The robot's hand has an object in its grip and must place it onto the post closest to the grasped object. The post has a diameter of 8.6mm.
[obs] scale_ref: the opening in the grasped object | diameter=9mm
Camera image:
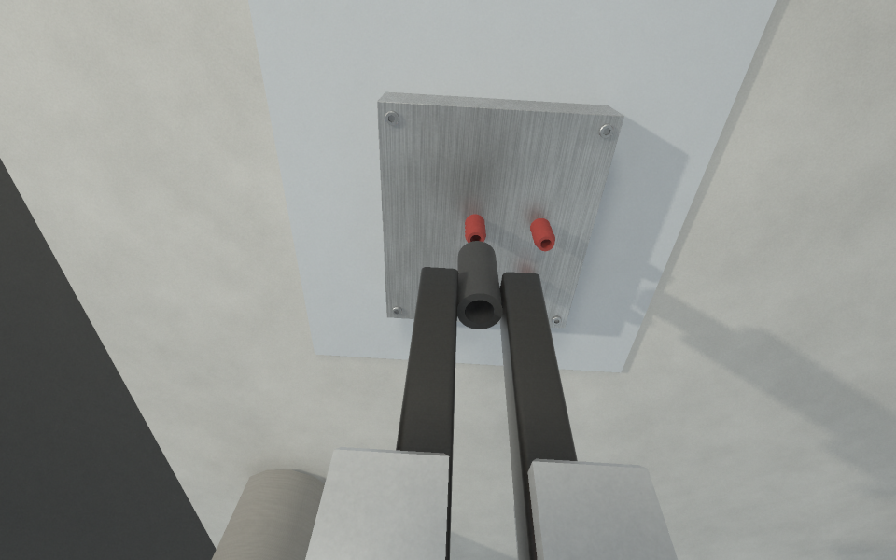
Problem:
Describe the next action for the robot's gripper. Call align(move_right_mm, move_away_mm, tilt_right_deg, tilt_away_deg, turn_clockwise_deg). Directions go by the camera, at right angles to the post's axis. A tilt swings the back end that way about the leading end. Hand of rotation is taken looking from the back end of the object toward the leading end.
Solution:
align(0.0, 0.0, 0, 0, 0)
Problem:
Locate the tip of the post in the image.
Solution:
(475, 239)
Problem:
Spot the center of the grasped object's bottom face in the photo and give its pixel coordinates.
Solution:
(476, 257)
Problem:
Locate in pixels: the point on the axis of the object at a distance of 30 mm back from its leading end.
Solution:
(479, 306)
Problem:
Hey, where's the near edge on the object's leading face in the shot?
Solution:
(475, 240)
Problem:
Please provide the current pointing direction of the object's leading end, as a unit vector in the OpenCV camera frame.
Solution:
[0.03, -0.56, 0.83]
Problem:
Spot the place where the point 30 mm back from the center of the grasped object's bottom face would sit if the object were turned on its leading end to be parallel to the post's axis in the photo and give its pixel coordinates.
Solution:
(479, 306)
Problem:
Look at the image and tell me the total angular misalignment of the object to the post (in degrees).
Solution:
0°
